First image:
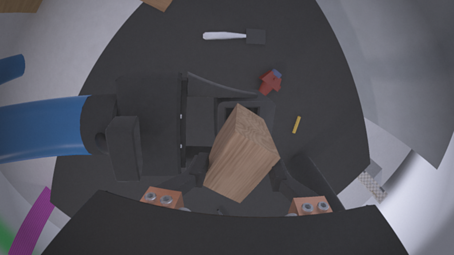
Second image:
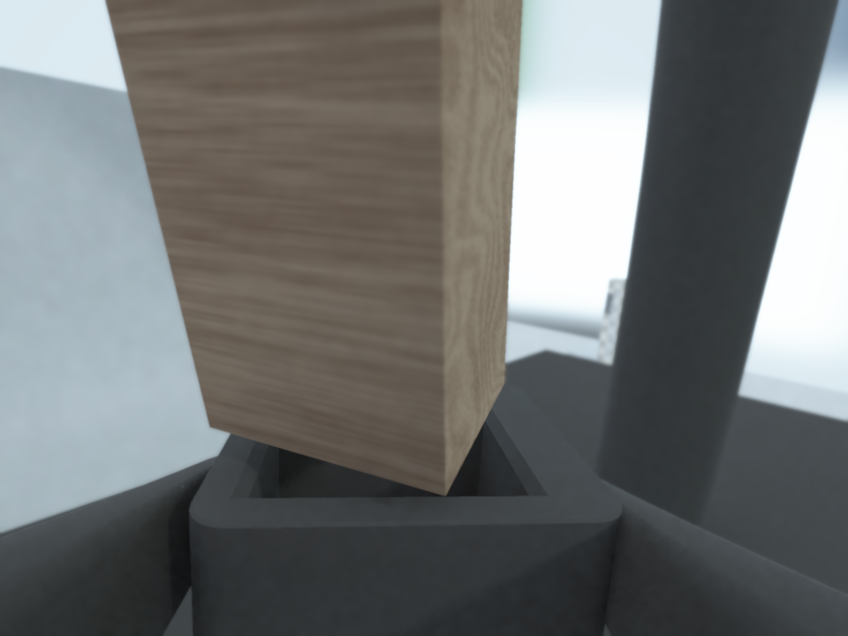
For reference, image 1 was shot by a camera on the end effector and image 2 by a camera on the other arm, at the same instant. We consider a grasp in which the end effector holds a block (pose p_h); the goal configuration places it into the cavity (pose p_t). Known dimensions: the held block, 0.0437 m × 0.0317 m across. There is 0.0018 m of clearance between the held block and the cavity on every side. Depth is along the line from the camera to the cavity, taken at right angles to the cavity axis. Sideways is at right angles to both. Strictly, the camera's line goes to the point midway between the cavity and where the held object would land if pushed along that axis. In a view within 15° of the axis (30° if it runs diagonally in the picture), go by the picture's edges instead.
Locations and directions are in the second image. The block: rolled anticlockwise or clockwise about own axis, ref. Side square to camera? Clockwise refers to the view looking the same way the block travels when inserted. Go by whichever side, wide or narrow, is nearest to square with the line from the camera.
Clockwise
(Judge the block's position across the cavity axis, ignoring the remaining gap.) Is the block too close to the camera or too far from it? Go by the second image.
Too close
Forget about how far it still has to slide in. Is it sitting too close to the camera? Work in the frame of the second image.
Yes
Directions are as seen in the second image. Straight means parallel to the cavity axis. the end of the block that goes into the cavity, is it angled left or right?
right
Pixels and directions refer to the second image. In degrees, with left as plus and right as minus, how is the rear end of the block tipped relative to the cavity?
+6°
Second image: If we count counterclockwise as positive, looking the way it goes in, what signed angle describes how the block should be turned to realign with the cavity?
30°
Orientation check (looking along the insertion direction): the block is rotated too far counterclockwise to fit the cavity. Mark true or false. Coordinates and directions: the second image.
False
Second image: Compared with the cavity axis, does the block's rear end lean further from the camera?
No
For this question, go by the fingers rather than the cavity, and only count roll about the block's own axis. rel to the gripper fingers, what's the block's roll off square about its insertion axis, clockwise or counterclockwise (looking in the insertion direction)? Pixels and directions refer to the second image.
clockwise
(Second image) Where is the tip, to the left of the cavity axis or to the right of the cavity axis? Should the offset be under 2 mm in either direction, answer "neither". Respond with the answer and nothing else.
Left
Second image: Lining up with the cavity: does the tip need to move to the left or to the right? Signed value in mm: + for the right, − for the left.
4.9
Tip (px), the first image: [239, 128]
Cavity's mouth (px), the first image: [241, 128]
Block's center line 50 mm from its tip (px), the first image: [238, 150]
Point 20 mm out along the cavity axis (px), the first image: [245, 136]
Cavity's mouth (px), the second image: [388, 443]
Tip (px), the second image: [364, 404]
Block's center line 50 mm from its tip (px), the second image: [339, 111]
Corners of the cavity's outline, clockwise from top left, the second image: [279, 408], [485, 411], [532, 489], [246, 491]
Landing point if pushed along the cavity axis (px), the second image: [362, 455]
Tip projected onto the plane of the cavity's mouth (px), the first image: [237, 124]
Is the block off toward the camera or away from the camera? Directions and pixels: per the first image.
toward the camera
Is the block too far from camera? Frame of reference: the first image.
No
